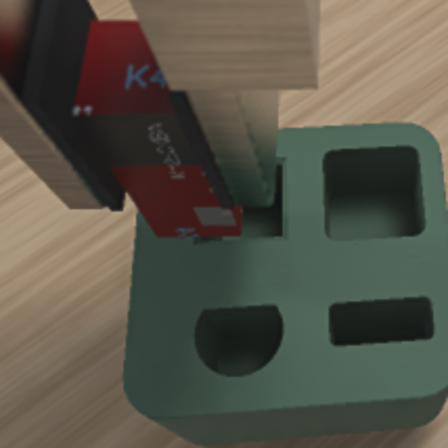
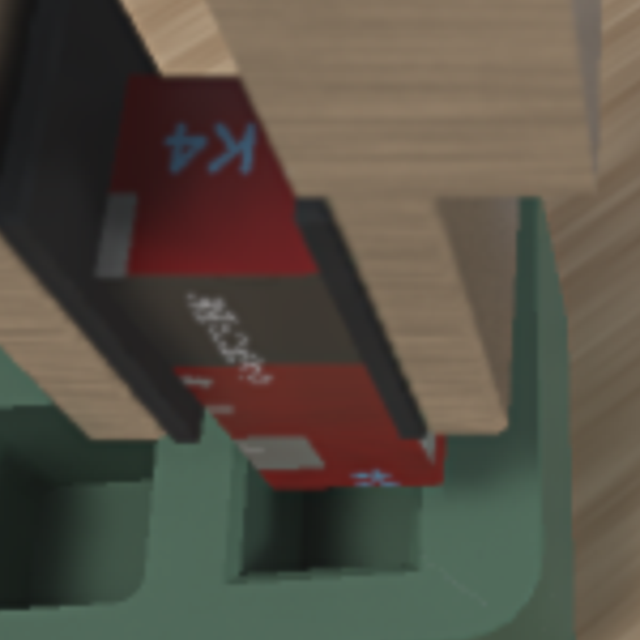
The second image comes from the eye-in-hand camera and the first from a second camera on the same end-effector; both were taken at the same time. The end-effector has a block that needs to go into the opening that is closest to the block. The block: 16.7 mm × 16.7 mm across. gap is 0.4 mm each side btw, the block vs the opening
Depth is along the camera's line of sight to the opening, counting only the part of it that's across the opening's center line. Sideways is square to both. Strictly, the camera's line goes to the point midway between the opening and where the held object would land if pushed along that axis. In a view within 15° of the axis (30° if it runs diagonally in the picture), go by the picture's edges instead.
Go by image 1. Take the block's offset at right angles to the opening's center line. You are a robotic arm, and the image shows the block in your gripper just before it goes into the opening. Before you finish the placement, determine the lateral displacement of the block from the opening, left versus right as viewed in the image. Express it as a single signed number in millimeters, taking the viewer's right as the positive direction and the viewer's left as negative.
-7.3 mm
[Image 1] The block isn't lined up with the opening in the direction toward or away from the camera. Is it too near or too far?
Too near
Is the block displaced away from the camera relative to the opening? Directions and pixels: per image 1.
No
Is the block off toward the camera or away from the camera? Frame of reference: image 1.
toward the camera
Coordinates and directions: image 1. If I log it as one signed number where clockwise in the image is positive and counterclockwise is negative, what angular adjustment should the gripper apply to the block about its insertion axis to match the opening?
-2.8°
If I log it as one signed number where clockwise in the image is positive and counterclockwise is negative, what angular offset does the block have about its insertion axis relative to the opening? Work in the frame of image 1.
2.8°
